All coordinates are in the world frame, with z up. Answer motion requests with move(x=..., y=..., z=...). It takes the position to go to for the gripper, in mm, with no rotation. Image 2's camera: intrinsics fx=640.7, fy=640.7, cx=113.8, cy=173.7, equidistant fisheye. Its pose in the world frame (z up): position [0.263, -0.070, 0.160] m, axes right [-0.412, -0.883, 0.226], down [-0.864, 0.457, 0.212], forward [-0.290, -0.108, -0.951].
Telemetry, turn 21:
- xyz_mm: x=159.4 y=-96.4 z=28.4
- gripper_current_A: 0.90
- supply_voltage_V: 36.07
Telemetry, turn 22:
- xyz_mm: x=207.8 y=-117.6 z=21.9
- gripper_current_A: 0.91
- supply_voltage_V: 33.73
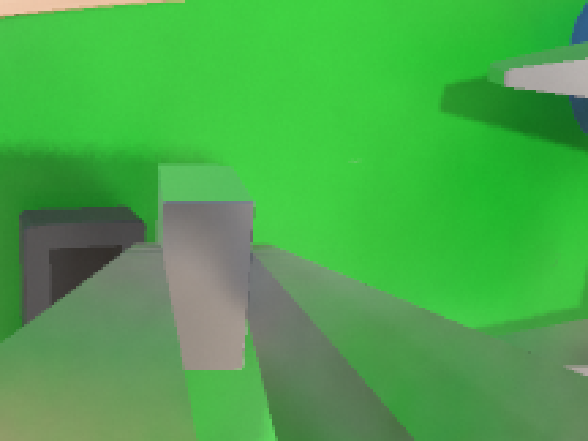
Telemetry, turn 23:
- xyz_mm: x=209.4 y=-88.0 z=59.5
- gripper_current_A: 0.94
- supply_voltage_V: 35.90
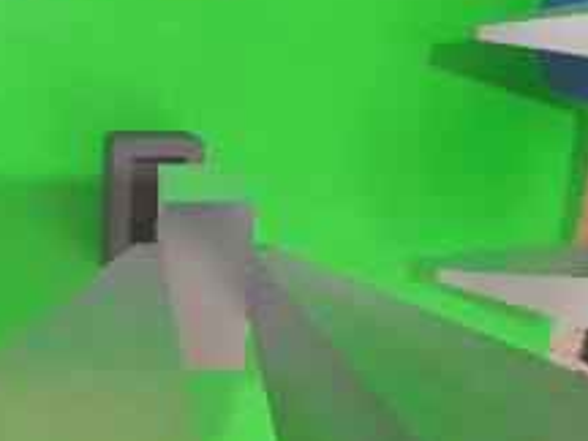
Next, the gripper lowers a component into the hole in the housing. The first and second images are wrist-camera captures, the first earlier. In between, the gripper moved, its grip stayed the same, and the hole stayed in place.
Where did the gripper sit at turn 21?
x=159.4 y=-96.4 z=28.4

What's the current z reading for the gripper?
59.5 mm
